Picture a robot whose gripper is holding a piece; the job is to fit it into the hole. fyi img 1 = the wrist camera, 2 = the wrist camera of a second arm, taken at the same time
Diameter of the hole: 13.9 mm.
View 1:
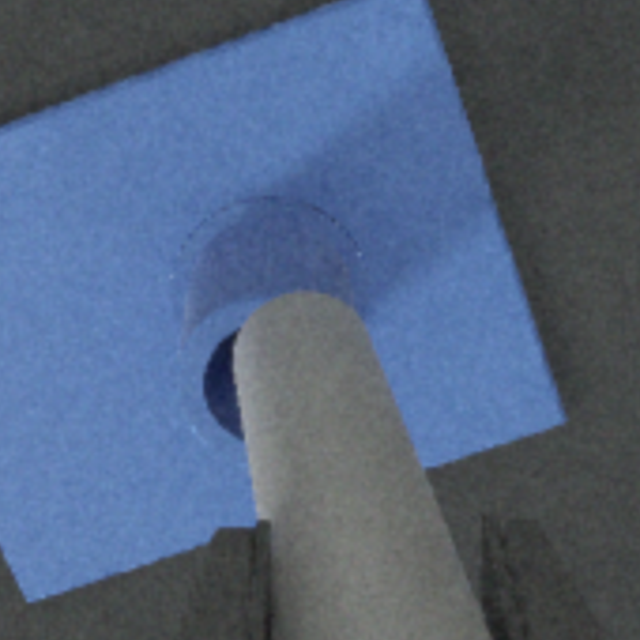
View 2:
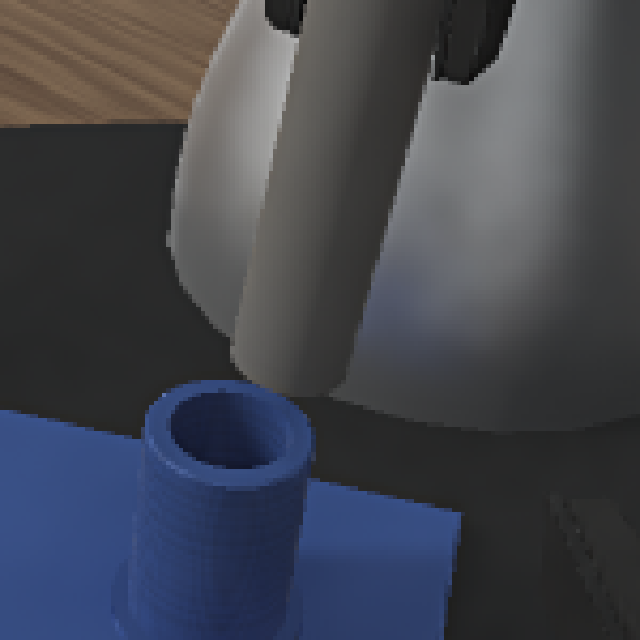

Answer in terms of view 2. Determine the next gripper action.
Tilt the piece's rear end 4° left and 2° away from the camera, pivoting on its tip. Shift the piece 5.4 mm left and 4.2 mm toward the camera. Then slide it straight in.
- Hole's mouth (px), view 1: (272, 384)
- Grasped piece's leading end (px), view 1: (303, 357)
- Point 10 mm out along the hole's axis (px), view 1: (272, 427)
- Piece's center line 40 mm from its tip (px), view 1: (364, 579)
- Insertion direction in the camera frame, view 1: [-0.03, -0.35, 0.94]
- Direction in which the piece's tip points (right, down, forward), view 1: [-0.11, -0.35, 0.93]
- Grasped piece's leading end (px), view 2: (289, 358)
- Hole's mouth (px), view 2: (230, 429)
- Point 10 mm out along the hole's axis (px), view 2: (240, 356)
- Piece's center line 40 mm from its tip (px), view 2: (367, 41)
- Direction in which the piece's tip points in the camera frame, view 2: [-0.15, 0.81, 0.57]
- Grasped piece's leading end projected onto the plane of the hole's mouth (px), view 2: (280, 413)
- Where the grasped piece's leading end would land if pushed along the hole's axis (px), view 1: (300, 327)
